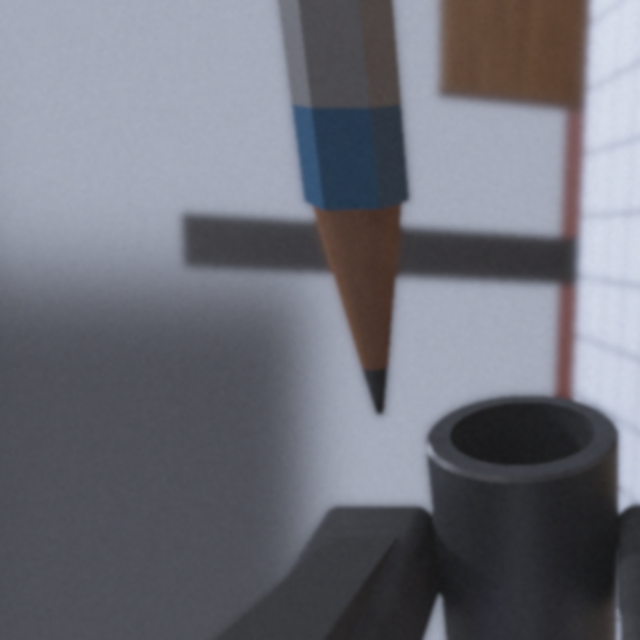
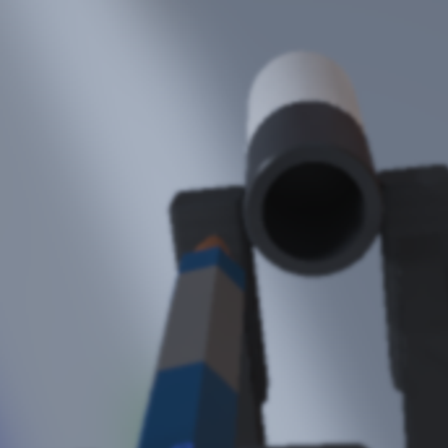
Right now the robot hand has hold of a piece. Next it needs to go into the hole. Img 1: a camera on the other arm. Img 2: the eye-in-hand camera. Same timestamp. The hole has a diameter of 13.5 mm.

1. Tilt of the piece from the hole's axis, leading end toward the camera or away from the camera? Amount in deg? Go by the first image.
3° toward
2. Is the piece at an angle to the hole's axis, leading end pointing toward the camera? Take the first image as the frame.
yes
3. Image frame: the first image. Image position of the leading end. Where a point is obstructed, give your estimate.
[380, 413]
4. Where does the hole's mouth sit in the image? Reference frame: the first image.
[522, 431]
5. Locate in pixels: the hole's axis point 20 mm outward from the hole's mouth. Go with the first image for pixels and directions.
[512, 213]
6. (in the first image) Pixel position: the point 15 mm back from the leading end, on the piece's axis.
[362, 246]
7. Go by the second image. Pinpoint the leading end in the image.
[215, 235]
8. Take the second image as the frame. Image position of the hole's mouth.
[313, 212]
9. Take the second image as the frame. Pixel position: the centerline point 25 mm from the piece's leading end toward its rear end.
[206, 298]
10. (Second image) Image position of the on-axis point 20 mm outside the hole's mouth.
[319, 267]
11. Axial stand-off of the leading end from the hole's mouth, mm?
2.2 mm
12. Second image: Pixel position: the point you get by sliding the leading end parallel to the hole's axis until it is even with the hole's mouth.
[216, 230]
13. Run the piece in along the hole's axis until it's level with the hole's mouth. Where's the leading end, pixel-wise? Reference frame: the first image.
[383, 435]
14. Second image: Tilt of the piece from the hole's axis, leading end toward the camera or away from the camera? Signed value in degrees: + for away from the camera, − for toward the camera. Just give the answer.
+3
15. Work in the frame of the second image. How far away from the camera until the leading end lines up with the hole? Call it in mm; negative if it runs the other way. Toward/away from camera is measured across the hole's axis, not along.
-2.5
